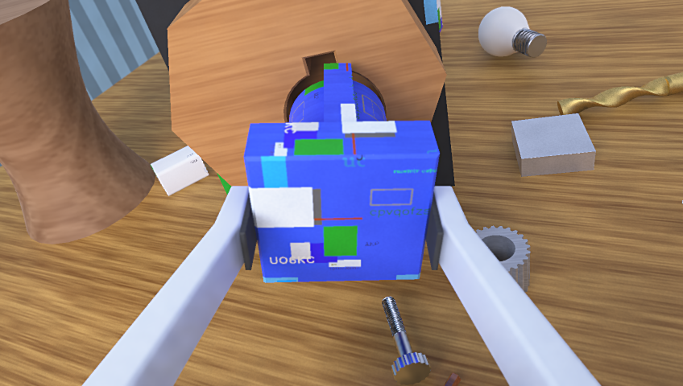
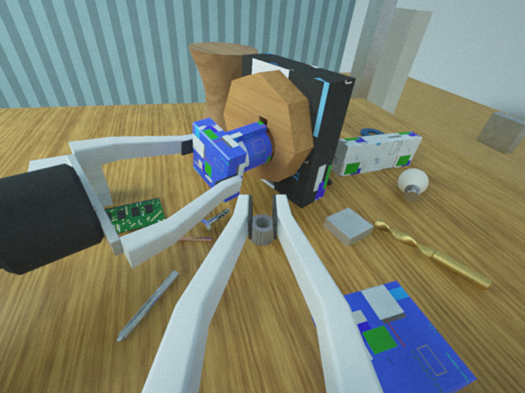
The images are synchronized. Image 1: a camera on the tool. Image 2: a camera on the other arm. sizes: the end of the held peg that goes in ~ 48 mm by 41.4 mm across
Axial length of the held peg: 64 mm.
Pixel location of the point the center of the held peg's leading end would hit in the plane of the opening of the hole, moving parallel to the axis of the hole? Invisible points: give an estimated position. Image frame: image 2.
(261, 144)
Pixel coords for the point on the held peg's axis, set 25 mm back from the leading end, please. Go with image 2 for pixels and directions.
(240, 152)
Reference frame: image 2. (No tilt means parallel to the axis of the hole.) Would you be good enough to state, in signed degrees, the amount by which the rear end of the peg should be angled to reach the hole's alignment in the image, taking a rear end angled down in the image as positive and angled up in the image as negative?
-3°
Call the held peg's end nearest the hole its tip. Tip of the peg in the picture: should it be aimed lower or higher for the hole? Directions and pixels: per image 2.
lower
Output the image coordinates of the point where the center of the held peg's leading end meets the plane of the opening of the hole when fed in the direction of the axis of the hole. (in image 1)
(337, 117)
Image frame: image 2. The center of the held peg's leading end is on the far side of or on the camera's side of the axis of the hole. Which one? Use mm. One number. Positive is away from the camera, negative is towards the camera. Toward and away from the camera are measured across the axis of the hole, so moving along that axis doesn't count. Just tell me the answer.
-0.1
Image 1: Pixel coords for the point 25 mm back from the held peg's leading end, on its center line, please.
(339, 156)
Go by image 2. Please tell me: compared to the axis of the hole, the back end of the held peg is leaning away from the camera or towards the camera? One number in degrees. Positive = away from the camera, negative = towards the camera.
1
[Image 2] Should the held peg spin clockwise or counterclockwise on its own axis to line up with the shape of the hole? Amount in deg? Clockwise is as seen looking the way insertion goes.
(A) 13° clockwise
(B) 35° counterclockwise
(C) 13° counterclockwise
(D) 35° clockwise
C
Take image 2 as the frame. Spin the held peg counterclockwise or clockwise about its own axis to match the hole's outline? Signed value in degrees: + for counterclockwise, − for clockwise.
13
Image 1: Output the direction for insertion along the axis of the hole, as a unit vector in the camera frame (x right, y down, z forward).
[-0.01, -0.62, 0.78]
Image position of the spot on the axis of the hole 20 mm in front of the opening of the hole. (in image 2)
(246, 147)
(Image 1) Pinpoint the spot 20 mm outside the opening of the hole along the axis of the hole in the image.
(334, 140)
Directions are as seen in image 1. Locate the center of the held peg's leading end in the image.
(337, 122)
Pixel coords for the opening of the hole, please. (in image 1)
(334, 115)
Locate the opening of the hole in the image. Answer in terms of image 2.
(261, 142)
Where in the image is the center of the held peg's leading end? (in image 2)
(258, 144)
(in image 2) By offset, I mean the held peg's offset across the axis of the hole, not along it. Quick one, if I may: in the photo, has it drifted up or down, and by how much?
Down, 1.4 mm
